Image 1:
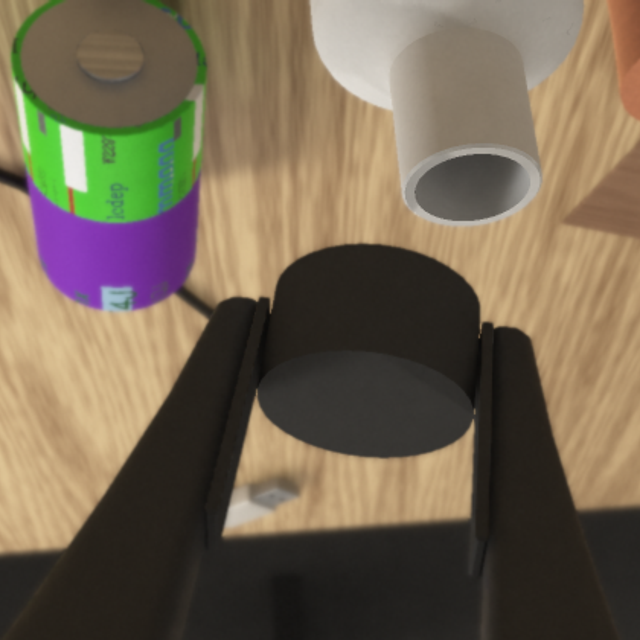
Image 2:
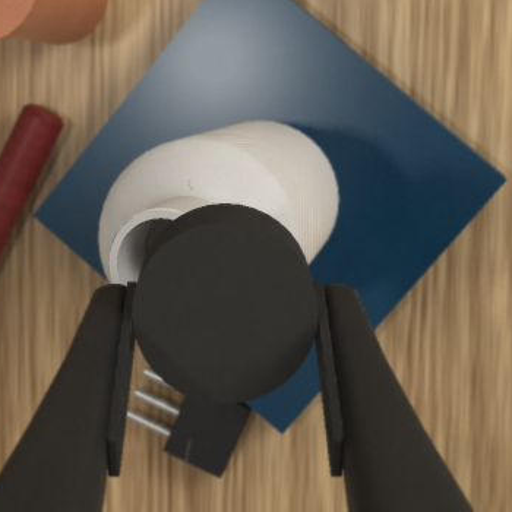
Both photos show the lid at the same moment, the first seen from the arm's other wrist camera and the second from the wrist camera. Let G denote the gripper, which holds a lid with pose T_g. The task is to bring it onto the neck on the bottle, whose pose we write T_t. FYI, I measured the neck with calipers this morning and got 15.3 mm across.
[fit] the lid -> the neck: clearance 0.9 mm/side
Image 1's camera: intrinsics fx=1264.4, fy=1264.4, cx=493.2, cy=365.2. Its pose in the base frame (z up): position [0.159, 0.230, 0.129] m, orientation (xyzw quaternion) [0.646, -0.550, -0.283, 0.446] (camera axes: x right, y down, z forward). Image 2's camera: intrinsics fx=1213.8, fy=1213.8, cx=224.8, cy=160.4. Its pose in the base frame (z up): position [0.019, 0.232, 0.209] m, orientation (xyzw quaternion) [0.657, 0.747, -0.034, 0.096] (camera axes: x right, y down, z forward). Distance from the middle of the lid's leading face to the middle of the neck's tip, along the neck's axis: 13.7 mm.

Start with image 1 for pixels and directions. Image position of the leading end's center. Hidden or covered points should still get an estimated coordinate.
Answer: [378, 303]

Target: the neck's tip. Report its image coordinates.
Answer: [472, 188]

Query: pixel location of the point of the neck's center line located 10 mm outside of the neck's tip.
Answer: [484, 268]

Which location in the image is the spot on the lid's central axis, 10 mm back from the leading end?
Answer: [368, 388]

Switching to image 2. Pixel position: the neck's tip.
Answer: [161, 264]

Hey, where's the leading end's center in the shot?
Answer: [225, 287]

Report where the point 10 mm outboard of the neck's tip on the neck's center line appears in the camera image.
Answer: [142, 277]

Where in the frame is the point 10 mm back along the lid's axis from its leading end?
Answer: [225, 308]

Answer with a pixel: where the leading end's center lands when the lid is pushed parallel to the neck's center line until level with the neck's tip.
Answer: [244, 268]

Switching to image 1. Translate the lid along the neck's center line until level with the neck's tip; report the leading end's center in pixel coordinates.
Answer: [367, 191]

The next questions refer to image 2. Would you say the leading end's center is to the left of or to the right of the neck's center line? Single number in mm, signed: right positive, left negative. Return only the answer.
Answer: 11

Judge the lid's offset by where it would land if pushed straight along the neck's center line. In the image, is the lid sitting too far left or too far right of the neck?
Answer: Right

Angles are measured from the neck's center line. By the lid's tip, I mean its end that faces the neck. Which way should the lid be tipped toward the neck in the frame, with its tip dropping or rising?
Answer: dropping

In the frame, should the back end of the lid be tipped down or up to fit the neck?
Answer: up

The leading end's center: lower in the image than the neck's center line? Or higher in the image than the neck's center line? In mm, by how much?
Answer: 0 mm

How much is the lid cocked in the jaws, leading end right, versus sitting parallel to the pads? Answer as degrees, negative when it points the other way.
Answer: 0

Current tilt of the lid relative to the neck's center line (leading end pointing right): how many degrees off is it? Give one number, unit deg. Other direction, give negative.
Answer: -11

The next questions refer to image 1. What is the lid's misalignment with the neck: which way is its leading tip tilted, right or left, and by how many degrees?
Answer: Right, 10 degrees
